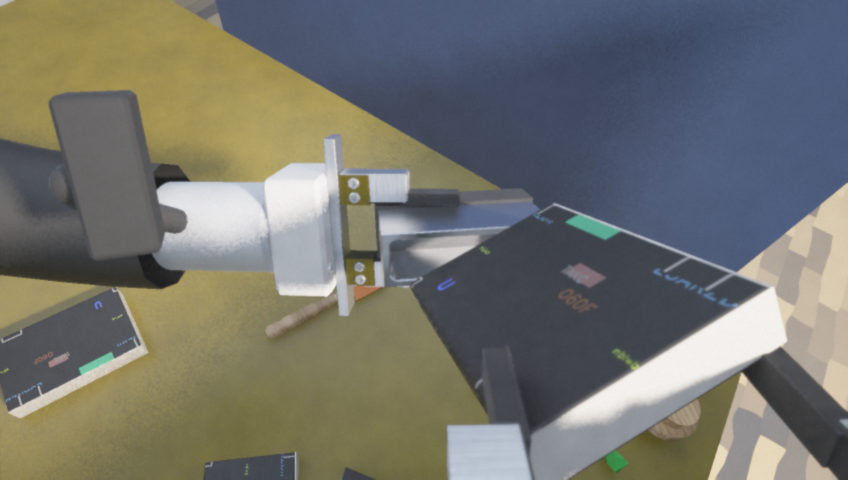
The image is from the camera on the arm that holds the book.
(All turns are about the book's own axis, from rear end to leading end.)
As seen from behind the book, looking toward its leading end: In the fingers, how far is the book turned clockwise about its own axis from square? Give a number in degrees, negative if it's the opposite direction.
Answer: -25

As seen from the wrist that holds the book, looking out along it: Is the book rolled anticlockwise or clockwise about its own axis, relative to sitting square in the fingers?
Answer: Anticlockwise
